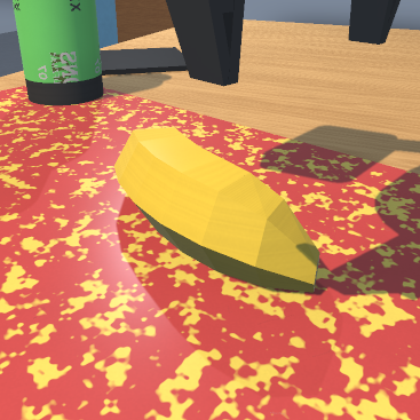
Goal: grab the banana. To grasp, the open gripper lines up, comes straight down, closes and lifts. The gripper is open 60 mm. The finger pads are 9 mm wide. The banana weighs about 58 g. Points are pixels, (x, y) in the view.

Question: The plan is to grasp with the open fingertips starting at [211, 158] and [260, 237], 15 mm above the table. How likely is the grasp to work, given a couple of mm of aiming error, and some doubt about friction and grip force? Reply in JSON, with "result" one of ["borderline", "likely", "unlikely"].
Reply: {"result": "unlikely"}
